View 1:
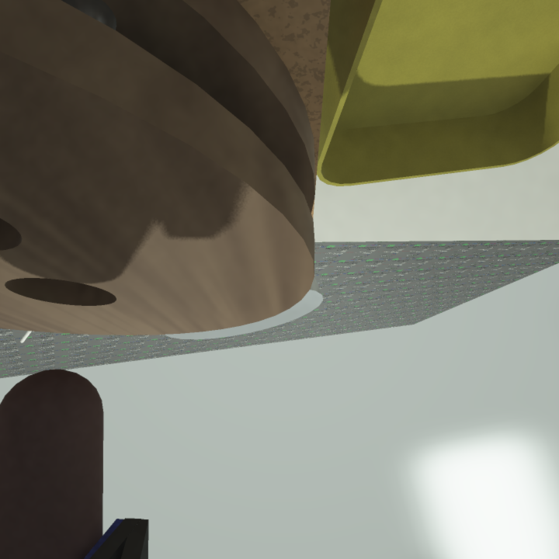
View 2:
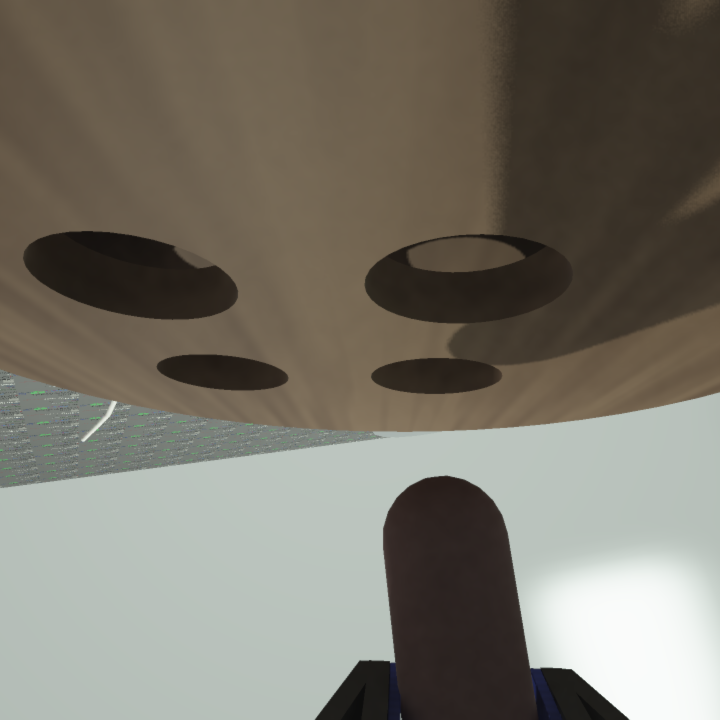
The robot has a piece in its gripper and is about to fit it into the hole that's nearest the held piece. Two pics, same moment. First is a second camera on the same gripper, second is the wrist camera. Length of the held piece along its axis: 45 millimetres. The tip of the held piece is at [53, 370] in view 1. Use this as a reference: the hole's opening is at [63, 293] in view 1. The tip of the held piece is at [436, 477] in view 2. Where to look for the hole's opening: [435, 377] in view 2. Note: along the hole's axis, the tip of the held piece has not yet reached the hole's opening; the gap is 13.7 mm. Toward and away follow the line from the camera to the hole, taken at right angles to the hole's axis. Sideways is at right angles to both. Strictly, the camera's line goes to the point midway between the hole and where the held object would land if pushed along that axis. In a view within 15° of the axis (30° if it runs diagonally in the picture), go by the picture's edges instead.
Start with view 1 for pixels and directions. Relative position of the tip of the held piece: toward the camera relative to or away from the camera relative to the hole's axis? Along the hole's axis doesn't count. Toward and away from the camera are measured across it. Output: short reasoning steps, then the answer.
View 1: tip at [53, 370], hole at [63, 293]
View 2: tip at [436, 477], hole at [435, 377]
Let g be the gap along the axis, d the offset away from view 1's camera, and s the offset to the right in view 1
s ≈ 0.7 mm
In view 1 it looks 13.7 mm out along the axis: 0.97 g + 0.23 d = 13.7
In view 2 it looks -0.1 mm across the axis (right is positive): -0.57 d + 0.82 s = -0.1
Solving: g = 13.8 mm, d = 1.2 mm
Answer: Away
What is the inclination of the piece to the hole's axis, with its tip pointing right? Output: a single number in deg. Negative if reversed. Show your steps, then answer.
Tip at [53, 370]
20 mm back along its center line: [48, 493]
If it were straight, that would be at [30, 495]
The difference has a component of 18.2 px right
At about 6.9 px/mm, that's 18.2 / 6.9 = 2.6 mm
Its tail end leans asin(2.6 / 20) = 7° that way, so its tip points left
Answer: -7
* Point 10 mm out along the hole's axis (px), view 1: [53, 348]
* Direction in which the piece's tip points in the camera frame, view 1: [-0.10, -0.96, 0.27]
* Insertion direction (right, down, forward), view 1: [0.03, -0.95, 0.31]
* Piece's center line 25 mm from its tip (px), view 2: [463, 679]
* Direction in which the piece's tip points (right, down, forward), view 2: [-0.10, -0.96, 0.27]
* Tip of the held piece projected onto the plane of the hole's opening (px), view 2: [434, 380]
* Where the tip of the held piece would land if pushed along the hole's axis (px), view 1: [67, 295]
